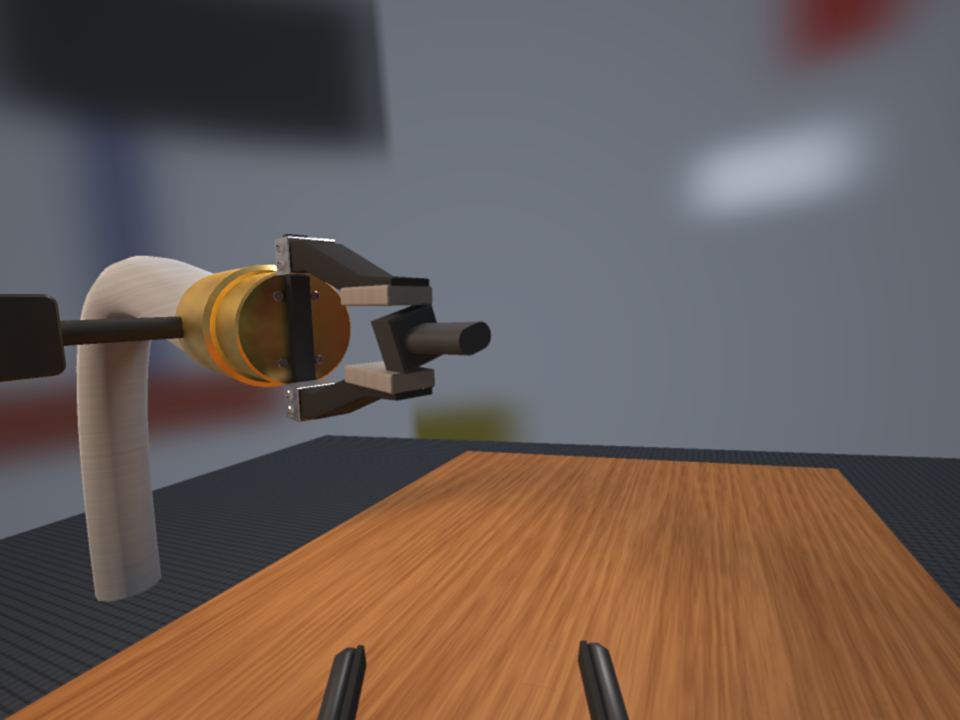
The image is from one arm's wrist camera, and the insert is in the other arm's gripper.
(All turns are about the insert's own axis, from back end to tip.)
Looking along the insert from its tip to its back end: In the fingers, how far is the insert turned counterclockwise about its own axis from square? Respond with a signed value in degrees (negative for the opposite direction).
16
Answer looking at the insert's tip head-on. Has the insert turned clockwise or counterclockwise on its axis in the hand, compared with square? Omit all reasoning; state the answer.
Counterclockwise
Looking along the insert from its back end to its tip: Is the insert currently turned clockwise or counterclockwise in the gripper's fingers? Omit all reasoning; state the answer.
Clockwise
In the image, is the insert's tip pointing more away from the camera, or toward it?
Toward
